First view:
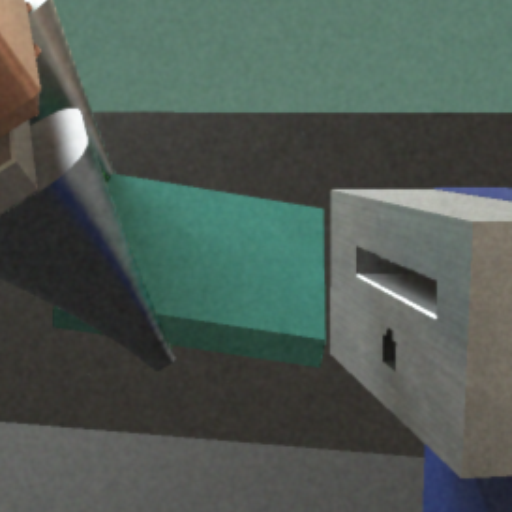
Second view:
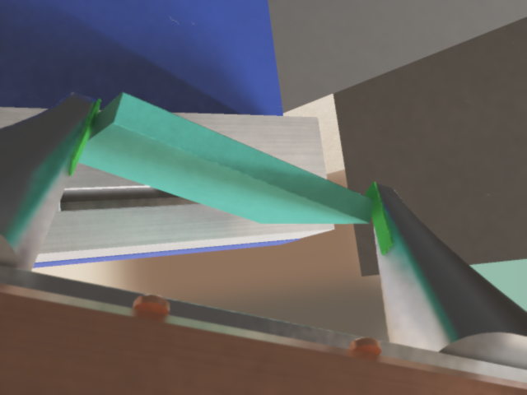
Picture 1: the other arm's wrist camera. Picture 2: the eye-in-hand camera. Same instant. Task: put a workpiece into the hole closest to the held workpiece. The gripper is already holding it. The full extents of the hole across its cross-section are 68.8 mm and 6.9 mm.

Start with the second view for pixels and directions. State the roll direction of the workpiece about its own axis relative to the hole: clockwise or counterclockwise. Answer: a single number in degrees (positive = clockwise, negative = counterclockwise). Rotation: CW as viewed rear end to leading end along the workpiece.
19.1

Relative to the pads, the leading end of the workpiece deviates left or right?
Left

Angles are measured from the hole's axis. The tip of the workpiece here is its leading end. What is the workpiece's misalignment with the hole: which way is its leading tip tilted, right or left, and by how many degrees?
Left, 9.0 degrees

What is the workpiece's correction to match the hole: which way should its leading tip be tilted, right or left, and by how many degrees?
Right, 9.0 degrees

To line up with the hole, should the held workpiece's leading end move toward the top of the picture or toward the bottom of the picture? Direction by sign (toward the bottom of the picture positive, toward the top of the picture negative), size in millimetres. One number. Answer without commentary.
0.1

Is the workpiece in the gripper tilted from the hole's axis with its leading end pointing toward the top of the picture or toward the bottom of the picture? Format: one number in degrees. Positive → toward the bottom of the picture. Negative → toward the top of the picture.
-7.9

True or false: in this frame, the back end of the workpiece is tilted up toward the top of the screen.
False

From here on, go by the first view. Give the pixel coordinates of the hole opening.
[391, 277]

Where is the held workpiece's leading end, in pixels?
[322, 279]

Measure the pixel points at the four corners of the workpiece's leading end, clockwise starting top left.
[323, 209], [326, 339], [320, 367], [319, 232]

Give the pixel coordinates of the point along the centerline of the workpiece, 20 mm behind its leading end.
[234, 265]

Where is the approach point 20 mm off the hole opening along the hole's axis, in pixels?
[305, 279]

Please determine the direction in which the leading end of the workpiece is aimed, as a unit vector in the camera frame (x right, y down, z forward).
[0.98, 0.14, 0.10]

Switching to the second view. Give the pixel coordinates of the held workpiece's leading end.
[176, 185]

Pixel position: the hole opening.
[166, 195]

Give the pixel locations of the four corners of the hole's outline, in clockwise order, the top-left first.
[59, 189], [254, 183], [256, 200], [60, 210]

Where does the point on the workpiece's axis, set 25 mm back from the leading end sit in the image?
[210, 178]

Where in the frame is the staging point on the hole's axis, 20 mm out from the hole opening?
[179, 182]

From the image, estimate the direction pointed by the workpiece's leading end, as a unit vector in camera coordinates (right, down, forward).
[-0.53, 0.05, 0.85]

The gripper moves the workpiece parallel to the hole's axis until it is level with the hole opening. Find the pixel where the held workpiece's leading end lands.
[166, 195]

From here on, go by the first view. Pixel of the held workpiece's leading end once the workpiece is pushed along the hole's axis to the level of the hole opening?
[391, 278]

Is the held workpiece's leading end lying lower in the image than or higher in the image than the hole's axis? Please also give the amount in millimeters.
Lower, 0.1 mm

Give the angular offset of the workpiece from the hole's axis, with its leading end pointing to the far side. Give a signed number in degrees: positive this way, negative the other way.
-6.7

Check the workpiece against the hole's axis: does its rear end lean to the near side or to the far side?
Far side
